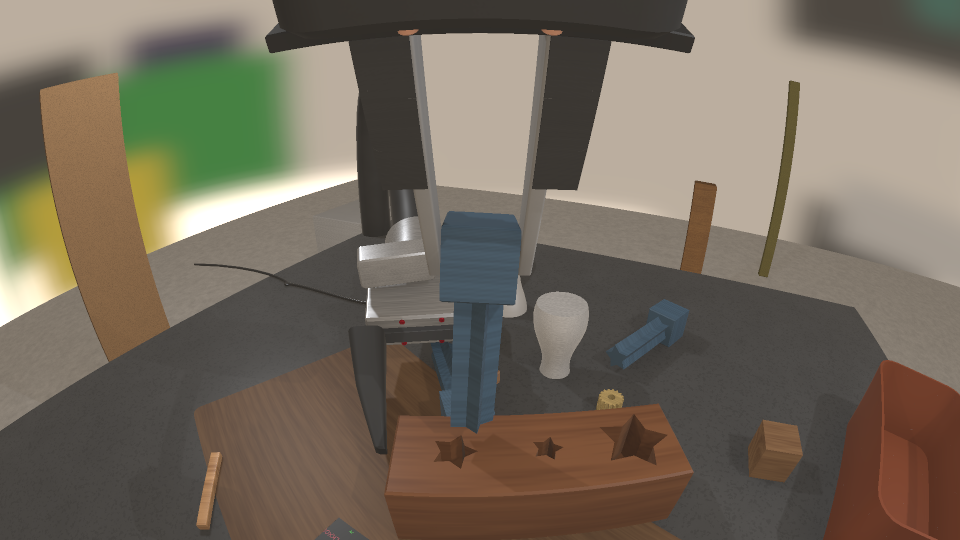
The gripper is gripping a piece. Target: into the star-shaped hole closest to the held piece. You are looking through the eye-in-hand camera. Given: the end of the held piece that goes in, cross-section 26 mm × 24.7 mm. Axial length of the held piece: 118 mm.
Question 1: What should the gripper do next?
Swing the piece's back end 4 deg to the left and 5 deg toward the viewer, pivoting on its bottom. Shift the piece 10.4 mm to the left and 11.6 mm toward the viewer. Then push it straight in.
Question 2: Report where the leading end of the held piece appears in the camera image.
[469, 419]
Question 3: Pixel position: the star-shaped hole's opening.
[453, 451]
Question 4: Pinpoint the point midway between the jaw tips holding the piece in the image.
[480, 263]
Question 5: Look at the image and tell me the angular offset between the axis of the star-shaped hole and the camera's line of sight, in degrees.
40
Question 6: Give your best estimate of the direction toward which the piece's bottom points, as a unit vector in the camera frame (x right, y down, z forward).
[-0.06, 0.95, 0.32]
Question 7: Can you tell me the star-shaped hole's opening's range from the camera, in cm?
24.6 cm
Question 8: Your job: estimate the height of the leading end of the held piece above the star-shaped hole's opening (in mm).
15.5
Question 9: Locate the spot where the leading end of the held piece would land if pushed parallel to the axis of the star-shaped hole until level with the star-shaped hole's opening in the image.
[470, 436]
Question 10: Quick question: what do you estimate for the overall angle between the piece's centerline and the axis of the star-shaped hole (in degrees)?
6
